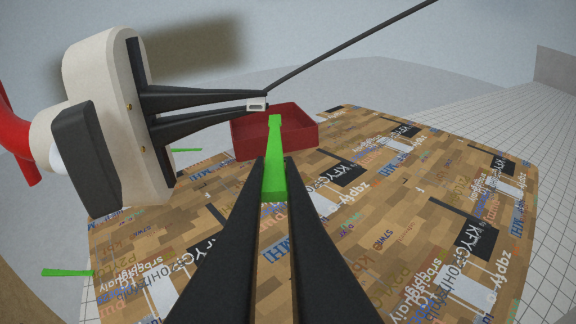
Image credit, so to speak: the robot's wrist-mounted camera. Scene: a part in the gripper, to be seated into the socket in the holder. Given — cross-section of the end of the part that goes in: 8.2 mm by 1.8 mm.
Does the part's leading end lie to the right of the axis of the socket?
Yes
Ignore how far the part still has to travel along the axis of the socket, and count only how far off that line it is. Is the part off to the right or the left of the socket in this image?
The right
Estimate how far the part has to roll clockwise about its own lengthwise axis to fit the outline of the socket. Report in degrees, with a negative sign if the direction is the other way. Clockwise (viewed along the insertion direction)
4
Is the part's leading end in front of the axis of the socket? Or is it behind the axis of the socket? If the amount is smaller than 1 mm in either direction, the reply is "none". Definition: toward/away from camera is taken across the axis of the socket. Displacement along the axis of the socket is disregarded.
Behind
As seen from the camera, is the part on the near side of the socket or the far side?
far
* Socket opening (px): (255, 107)
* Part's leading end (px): (275, 115)
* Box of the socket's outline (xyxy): [248, 105, 262, 109]
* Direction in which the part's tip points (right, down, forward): [-0.03, -0.49, 0.87]
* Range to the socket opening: 17.5 cm
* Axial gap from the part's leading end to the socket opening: 0 mm
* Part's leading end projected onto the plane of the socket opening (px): (275, 115)
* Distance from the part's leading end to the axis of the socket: 14 mm
